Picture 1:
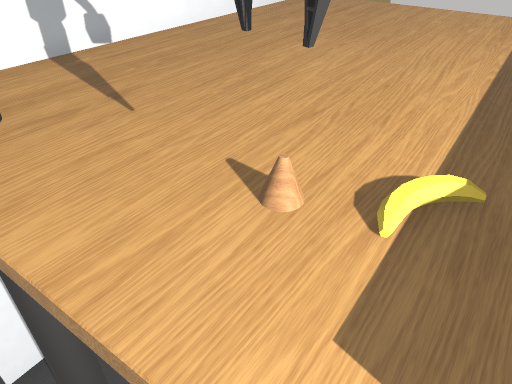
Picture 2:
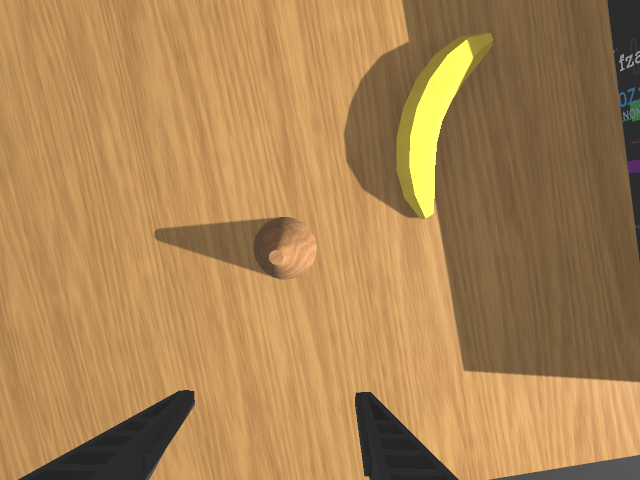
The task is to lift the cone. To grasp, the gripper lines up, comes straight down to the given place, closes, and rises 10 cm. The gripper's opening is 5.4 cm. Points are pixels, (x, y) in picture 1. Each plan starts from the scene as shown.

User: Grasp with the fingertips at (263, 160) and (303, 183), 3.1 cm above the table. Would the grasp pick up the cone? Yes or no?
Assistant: Yes

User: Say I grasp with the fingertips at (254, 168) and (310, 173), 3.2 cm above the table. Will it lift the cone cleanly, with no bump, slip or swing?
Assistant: Yes.

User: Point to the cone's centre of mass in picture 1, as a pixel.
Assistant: (281, 185)

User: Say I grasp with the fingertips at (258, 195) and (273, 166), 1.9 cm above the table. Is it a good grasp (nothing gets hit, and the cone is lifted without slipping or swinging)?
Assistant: No

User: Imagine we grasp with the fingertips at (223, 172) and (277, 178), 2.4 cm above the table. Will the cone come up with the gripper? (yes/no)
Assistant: no

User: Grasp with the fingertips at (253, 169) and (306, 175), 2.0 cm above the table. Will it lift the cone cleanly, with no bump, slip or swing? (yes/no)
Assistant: no

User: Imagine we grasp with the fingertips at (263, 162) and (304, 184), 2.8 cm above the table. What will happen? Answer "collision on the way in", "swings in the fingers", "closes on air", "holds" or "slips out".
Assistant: holds

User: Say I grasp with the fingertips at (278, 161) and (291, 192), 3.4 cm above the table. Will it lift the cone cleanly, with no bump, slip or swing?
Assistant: Yes

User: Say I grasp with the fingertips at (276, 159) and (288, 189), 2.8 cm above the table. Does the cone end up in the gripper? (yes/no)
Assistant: yes

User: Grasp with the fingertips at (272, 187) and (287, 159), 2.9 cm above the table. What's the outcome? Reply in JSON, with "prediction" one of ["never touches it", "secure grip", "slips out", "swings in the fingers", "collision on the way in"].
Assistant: {"prediction": "secure grip"}
